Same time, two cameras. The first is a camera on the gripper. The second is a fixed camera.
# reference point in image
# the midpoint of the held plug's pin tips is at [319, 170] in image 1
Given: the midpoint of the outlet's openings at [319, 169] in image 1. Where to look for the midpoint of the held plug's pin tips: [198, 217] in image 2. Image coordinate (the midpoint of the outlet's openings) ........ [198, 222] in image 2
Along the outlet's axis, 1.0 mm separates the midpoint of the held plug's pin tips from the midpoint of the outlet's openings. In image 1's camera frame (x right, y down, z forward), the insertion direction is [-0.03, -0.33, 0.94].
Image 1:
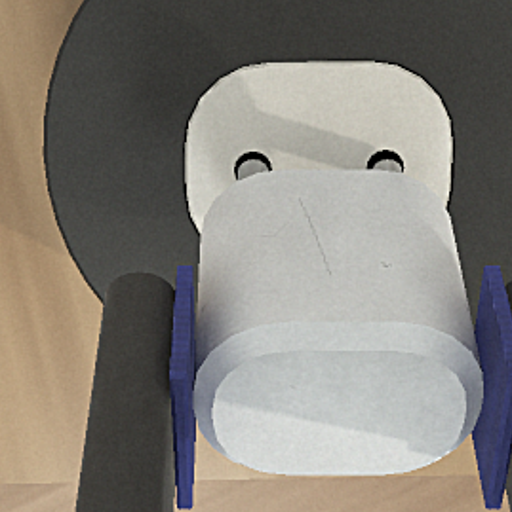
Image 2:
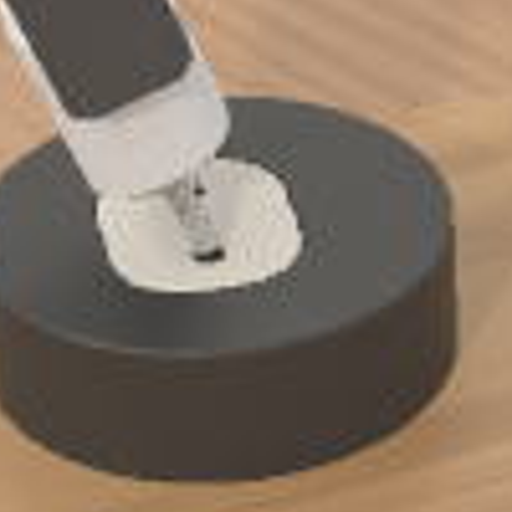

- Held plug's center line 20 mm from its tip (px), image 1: [326, 256]
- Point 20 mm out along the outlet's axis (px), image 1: [332, 206]
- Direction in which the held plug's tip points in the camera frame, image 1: [0.00, -0.63, 0.77]
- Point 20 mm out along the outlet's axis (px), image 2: [190, 114]
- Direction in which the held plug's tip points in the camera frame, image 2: [0.37, 0.72, 0.58]
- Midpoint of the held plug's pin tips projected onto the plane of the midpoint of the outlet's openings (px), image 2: [198, 222]
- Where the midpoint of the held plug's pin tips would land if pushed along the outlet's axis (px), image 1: [319, 168]
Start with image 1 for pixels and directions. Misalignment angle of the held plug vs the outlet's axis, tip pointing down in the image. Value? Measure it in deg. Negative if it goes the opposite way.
-20
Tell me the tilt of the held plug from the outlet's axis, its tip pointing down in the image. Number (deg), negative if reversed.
-20
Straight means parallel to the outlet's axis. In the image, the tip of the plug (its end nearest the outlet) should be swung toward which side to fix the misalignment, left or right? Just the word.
left
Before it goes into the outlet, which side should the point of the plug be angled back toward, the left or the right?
It should be angled back toward the left.
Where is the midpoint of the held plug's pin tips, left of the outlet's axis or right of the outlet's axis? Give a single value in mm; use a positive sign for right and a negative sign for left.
0
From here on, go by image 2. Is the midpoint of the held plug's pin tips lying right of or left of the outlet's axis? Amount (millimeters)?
0 mm
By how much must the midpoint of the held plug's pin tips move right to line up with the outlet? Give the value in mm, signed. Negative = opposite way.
0
